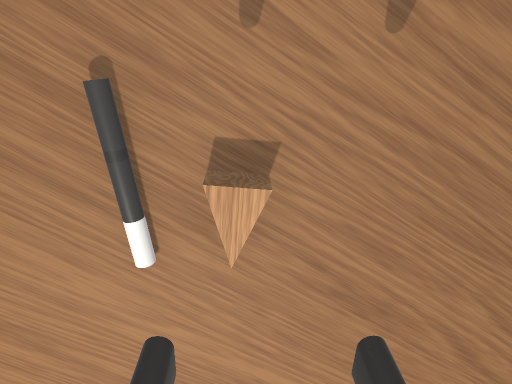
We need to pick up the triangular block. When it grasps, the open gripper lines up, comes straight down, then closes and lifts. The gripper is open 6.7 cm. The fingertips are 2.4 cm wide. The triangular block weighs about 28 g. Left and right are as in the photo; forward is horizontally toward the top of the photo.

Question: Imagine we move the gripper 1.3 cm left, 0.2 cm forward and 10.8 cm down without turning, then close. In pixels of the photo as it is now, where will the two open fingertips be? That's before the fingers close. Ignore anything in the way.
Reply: (186, 219) and (286, 221)

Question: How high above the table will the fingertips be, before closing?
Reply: 3.7 cm

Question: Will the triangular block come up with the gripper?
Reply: No
